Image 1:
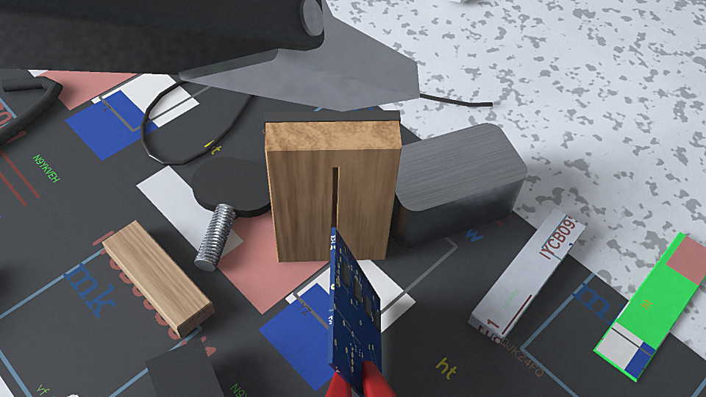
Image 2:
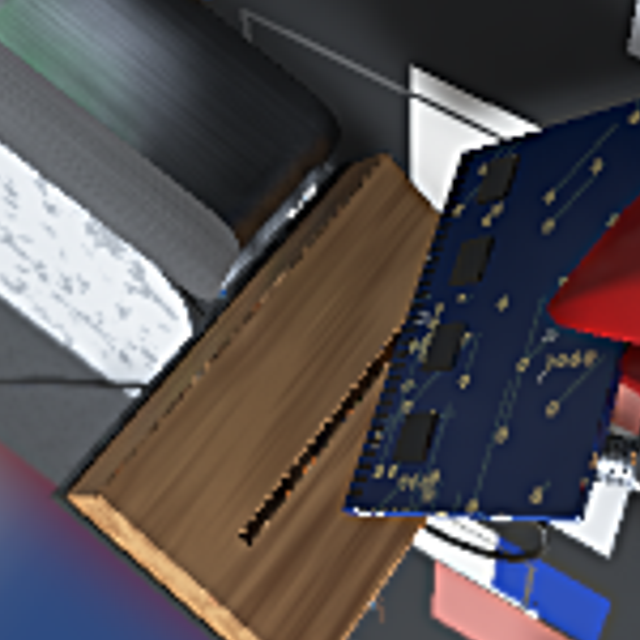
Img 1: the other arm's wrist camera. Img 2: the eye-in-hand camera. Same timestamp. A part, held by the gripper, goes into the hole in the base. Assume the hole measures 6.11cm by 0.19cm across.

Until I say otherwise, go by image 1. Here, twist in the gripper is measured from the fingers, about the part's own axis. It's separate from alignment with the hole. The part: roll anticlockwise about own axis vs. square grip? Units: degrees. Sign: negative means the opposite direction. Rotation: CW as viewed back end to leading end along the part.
19
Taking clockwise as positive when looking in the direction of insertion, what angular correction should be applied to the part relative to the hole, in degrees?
19°
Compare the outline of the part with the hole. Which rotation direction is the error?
Counterclockwise
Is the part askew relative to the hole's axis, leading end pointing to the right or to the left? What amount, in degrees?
3° right
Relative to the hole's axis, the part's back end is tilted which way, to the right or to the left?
Left
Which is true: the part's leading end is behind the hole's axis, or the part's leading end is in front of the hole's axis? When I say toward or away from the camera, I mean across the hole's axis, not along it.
Behind
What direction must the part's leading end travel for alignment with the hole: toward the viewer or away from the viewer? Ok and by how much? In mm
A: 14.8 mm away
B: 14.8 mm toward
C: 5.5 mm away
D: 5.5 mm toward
D
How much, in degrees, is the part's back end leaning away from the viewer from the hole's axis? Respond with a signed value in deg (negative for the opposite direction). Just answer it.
2
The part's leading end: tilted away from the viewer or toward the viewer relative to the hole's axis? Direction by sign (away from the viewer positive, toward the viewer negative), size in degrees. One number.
-2
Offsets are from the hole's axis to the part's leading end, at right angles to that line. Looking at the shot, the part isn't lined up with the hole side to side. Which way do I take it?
Left
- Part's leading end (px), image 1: (358, 266)
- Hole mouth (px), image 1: (334, 215)
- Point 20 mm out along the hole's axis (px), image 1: (336, 259)
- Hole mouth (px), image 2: (356, 394)
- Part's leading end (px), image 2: (407, 324)
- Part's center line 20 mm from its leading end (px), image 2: (491, 311)
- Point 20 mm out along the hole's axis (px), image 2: (423, 386)
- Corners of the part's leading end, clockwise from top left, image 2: (458, 157), (465, 162), (351, 507), (343, 503)
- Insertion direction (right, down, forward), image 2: [-0.58, 0.12, 0.81]
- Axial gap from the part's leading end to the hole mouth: 20.5 mm
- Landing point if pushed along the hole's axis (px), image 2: (340, 337)
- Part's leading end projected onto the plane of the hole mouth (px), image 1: (355, 222)
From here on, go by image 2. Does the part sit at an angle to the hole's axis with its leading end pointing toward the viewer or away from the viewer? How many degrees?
4° toward
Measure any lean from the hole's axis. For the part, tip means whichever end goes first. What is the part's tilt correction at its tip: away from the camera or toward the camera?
The tip needs 4° away from the camera.
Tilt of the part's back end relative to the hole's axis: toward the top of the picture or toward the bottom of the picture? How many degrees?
1° down
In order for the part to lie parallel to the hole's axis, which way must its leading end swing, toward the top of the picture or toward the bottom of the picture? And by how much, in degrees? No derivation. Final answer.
1° down
